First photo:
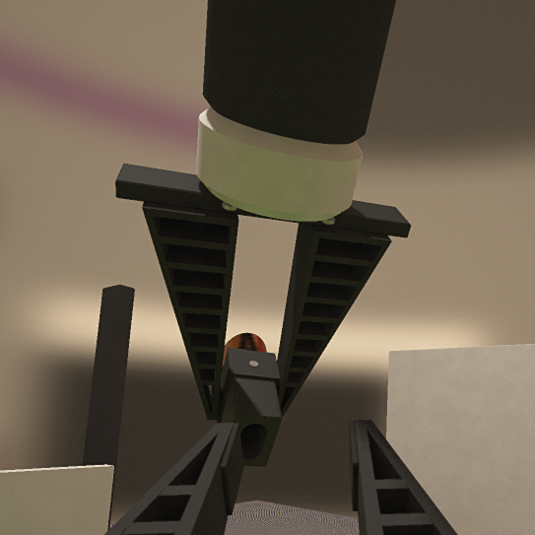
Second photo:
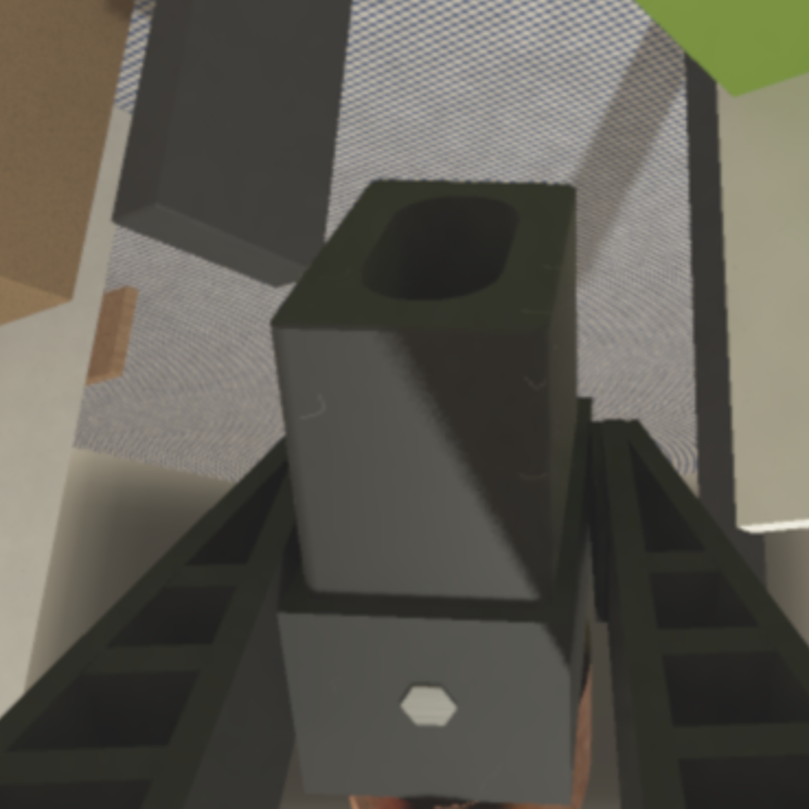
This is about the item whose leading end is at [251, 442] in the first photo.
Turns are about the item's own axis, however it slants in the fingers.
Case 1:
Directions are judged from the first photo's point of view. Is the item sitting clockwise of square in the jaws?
Yes

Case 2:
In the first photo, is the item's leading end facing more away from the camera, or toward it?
Toward

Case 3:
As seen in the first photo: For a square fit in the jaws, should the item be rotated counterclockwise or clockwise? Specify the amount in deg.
Counterclockwise, 6°

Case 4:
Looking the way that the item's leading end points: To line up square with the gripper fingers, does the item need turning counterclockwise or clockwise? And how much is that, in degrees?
Clockwise, 6°
